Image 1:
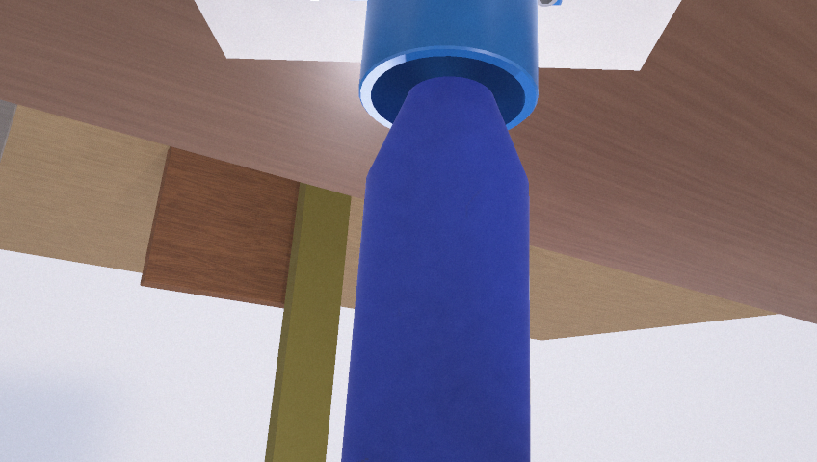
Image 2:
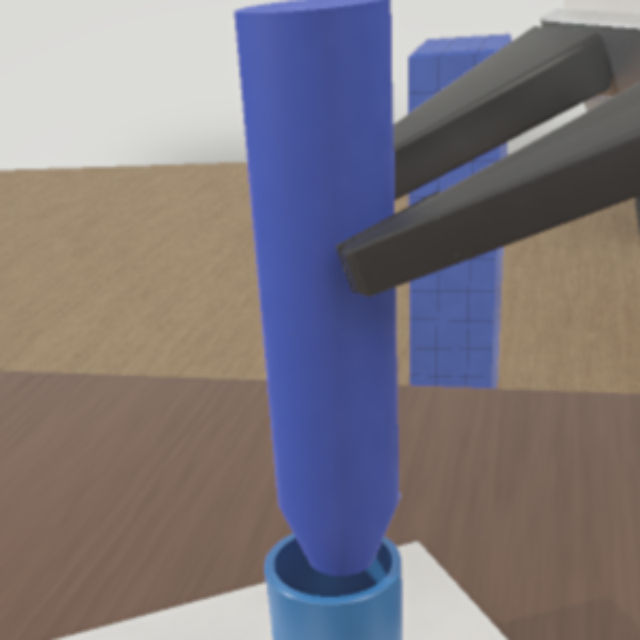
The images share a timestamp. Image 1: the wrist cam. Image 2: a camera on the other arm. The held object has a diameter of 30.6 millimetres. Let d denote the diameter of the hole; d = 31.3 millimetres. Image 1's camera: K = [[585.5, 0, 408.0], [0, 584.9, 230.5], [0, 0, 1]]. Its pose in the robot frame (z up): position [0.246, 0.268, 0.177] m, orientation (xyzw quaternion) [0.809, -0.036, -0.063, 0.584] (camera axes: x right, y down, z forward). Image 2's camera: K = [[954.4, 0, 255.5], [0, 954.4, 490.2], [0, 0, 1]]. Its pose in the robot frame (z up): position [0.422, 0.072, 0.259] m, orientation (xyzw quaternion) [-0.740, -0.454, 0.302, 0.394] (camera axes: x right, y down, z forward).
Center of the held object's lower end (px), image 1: (450, 100)
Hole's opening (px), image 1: (447, 101)
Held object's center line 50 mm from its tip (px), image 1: (439, 355)
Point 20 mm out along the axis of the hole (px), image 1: (443, 192)
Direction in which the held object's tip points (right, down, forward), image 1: [0.06, -0.95, 0.31]
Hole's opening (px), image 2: (332, 561)
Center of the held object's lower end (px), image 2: (341, 556)
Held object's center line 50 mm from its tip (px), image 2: (332, 381)
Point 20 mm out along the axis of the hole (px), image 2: (328, 496)
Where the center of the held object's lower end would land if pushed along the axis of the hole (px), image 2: (341, 560)
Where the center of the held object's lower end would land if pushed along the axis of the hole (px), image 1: (450, 95)
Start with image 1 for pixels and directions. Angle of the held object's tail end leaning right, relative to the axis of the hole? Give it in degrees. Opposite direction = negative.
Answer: 0
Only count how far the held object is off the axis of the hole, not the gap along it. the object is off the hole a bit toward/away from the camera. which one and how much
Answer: toward, 2.3 mm
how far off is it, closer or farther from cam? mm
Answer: closer, 2.3 mm
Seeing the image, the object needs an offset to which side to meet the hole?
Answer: The left
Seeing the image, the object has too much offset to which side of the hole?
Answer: The right
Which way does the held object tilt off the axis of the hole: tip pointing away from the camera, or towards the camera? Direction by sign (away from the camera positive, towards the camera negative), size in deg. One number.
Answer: 0
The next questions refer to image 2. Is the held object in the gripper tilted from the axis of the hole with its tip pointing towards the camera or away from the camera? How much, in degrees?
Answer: 0°
